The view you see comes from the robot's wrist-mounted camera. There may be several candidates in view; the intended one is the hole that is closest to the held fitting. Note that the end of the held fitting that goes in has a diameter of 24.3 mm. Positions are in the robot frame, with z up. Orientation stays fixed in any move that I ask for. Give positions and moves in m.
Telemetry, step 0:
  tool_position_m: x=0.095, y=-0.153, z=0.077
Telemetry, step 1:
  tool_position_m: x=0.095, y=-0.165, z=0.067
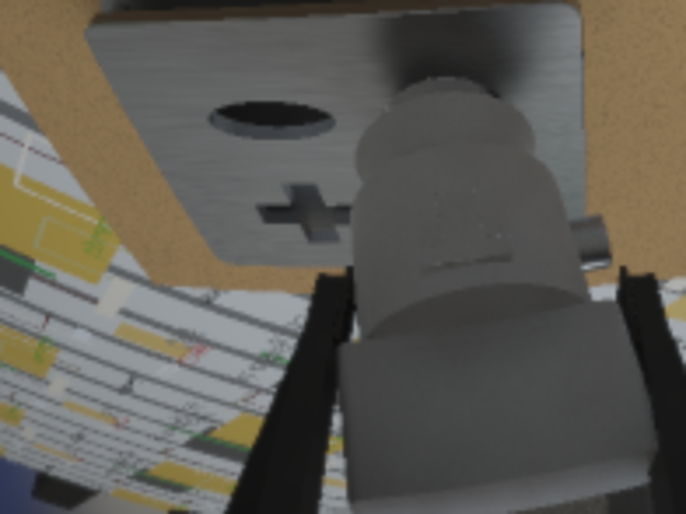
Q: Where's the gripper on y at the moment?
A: -0.165

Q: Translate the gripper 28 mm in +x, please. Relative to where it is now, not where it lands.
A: x=0.028, y=0.000, z=0.000

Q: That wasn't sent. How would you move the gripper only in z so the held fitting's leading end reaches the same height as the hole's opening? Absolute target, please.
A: x=0.095, y=-0.165, z=0.063

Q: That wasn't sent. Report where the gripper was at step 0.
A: x=0.095, y=-0.153, z=0.077
